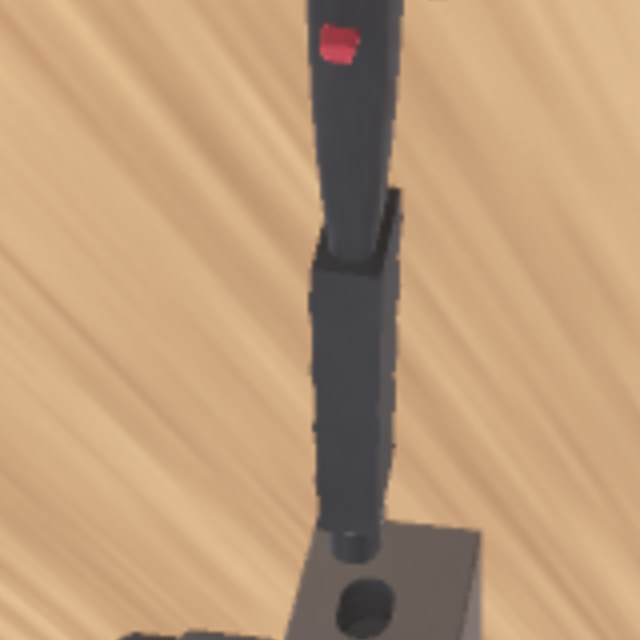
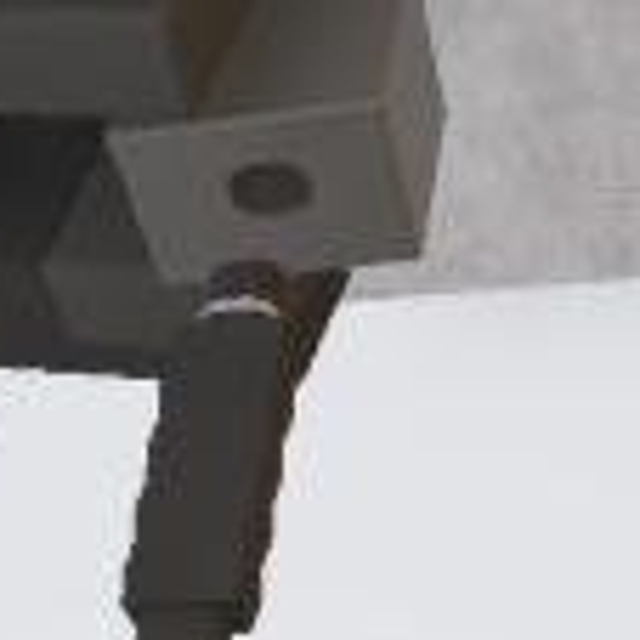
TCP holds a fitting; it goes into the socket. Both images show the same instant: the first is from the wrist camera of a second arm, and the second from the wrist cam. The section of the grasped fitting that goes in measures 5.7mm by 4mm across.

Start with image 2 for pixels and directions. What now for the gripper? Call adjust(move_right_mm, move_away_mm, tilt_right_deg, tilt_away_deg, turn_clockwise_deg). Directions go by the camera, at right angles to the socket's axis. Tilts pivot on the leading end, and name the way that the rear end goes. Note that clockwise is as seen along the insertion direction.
adjust(0.1, 0.0, -1, -4, 2)
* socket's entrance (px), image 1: (365, 608)
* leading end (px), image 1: (356, 535)
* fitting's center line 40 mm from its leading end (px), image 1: (357, 27)
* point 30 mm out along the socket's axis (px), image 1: (331, 311)
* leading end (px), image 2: (249, 280)
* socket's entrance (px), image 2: (269, 189)
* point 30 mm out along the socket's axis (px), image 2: (199, 517)
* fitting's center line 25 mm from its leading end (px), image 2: (193, 582)
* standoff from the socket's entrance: 9 mm
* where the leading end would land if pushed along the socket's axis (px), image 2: (269, 188)
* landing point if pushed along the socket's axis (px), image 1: (364, 608)
